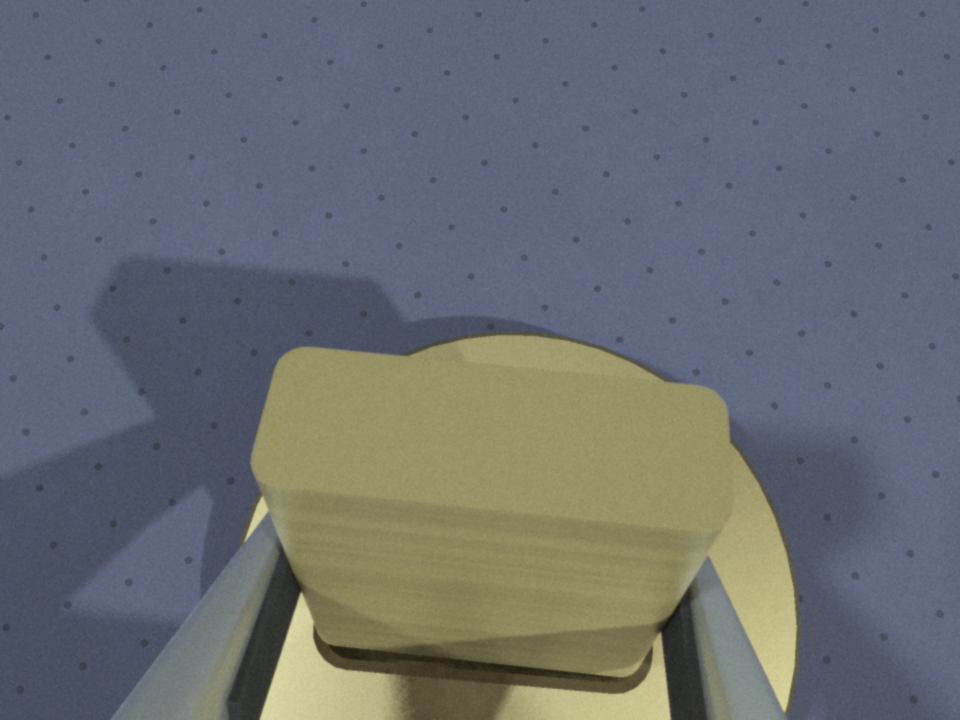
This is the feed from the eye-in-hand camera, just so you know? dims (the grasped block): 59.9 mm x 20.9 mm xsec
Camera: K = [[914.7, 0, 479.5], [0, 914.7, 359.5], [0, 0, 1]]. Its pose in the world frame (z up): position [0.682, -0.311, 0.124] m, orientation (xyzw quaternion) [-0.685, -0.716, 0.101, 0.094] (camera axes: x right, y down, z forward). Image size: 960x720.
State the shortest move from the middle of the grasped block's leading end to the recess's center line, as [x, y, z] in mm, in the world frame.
[0.2, 0.6, 0.0]
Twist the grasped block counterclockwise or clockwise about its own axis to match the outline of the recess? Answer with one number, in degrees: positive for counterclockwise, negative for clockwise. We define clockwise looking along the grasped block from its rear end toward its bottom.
1
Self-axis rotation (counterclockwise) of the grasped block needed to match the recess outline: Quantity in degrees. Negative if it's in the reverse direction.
1
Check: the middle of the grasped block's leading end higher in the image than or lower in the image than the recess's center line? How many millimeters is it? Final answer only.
Higher, 0.3 mm
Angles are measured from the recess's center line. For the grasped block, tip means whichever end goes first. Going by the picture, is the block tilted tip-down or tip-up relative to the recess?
tip-down
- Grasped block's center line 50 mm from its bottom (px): [490, 488]
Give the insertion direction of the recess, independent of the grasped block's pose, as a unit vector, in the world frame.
[0.00, 0.00, -1.00]
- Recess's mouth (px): [484, 607]
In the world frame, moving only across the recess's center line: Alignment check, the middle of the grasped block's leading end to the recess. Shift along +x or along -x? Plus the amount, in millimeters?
+x, 0.2 mm
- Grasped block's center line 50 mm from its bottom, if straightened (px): [481, 599]
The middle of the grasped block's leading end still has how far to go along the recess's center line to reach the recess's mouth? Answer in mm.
Can't tell exactly when looking along the axis: roughly 8 to 27 mm. A side view would settle it.
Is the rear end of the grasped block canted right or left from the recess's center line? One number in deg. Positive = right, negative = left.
2
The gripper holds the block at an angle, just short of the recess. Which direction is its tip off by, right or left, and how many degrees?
Left, 2 degrees
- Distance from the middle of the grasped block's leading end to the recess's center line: 0.6 mm
